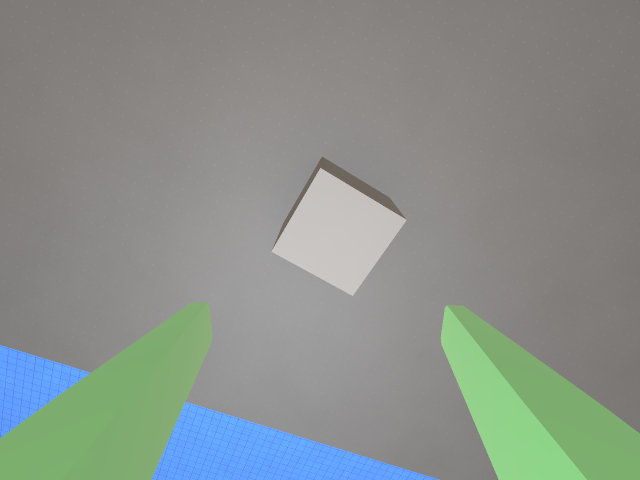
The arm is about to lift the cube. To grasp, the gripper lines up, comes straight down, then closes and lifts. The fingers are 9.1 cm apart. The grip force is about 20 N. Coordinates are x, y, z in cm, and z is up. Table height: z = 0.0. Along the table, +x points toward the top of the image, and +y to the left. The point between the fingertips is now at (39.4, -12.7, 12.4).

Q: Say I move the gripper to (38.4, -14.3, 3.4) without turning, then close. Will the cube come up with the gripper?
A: No.

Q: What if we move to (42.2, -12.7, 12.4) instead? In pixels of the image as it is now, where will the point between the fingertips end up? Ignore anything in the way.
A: (326, 253)

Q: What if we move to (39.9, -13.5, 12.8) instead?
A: (348, 316)
